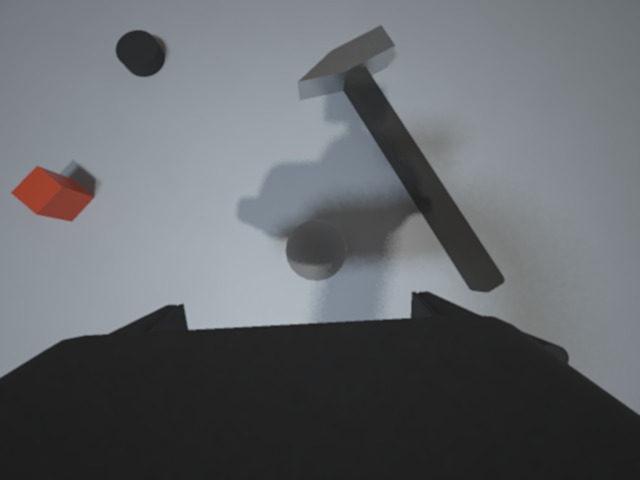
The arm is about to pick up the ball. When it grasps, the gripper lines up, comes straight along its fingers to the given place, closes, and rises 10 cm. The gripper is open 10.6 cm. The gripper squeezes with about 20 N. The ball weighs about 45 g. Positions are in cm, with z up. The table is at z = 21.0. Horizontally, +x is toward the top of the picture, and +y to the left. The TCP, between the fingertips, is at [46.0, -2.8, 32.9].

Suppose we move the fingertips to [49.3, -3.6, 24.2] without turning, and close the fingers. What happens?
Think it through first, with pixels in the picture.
Open fingertips: [254, 257] and [380, 251]
Their height above the table: 3.2 cm
Way in: clear.
The fingers overlap it by 1.9 cm from their tips.
Width at the pads: 4.9 cm
Once gripped, the pads press on it about 20° from head-on.
Weight: about 45 g
Center of mass: [316, 250]
The pads can hold that.
Answer: It's held firmly, and lifts cleanly.

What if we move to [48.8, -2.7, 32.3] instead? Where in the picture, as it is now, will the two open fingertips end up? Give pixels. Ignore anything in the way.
[195, 259] and [401, 249]

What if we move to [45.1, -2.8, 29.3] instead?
[217, 321] and [389, 312]

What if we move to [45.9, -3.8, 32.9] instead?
[209, 319] and [432, 307]

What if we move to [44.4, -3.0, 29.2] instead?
[221, 333] and [393, 323]
